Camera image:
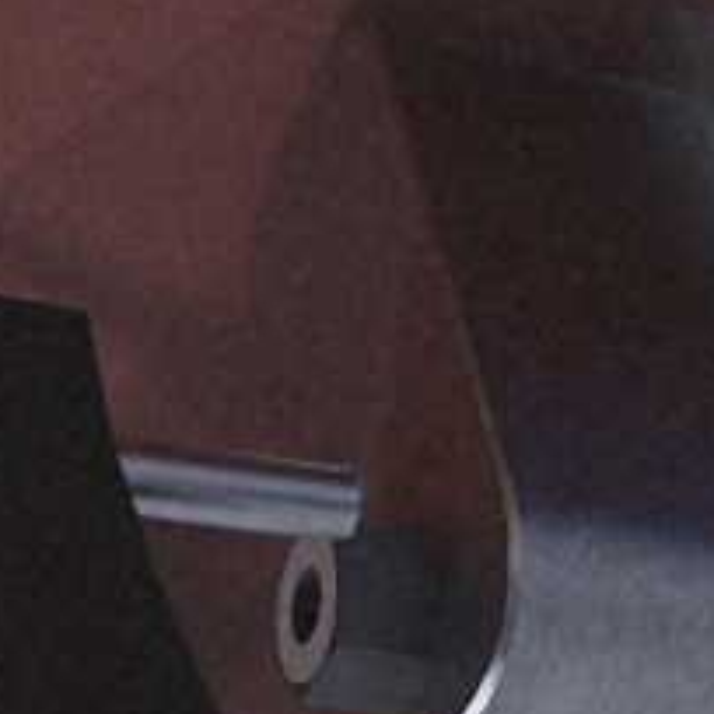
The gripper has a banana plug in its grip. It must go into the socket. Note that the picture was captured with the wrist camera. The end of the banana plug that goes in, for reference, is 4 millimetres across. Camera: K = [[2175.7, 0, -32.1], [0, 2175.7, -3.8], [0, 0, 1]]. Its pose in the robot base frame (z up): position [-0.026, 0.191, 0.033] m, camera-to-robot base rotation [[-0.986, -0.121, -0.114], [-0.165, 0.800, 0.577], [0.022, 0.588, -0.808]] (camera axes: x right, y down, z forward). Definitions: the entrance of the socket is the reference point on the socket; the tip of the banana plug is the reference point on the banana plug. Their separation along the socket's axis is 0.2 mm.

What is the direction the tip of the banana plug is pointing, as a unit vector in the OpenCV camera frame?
[0.97, 0.17, 0.16]

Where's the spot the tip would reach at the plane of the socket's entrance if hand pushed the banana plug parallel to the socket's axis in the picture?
(359, 507)

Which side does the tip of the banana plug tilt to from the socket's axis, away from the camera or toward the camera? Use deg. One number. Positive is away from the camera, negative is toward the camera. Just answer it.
-2

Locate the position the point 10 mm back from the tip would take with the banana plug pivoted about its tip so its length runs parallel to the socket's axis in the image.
(183, 475)

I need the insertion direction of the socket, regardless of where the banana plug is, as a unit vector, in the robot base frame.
[-0.99, 0.11, 0.00]

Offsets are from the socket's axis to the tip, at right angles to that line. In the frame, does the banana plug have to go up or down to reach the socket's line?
It has to go down in the frame.

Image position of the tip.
(356, 506)

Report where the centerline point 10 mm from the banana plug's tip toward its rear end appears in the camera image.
(180, 481)

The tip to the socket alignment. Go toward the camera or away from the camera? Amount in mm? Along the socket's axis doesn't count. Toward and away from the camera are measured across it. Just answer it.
Away, 5.9 mm

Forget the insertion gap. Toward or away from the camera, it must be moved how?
Away from the camera

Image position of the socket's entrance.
(306, 604)

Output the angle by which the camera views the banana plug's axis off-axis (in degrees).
69°

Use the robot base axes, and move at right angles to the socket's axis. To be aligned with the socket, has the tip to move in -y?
No

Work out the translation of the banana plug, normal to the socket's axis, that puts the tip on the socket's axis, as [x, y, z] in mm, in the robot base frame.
[0.9, 8.1, 0.2]
